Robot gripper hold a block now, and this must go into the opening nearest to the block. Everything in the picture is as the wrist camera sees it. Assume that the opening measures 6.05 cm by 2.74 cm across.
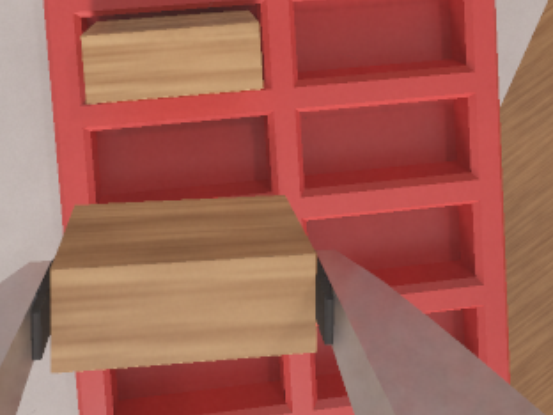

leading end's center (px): (182, 240)
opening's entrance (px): (182, 164)
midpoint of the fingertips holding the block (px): (185, 273)
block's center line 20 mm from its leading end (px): (184, 283)
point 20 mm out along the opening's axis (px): (182, 190)
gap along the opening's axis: 46.1 mm
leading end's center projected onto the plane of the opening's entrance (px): (182, 168)
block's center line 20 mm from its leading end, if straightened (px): (181, 287)

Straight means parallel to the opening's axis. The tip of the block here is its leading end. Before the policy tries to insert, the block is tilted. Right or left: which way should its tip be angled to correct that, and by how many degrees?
Right, 2 degrees

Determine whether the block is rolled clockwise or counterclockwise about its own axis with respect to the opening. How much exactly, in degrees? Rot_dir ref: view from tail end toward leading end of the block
4° clockwise

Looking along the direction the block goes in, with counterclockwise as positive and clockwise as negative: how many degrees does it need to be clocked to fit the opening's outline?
4°

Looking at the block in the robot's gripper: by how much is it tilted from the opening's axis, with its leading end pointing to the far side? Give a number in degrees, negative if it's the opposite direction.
+3

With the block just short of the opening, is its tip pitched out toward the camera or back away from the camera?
Back away from the camera

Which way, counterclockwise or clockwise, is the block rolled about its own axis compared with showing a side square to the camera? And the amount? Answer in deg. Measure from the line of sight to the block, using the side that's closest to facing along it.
4° clockwise

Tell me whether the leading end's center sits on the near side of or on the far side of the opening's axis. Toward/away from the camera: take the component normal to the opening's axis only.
far side

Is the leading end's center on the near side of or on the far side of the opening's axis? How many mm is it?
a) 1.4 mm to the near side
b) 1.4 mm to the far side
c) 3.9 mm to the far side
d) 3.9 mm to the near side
b
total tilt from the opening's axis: 3°
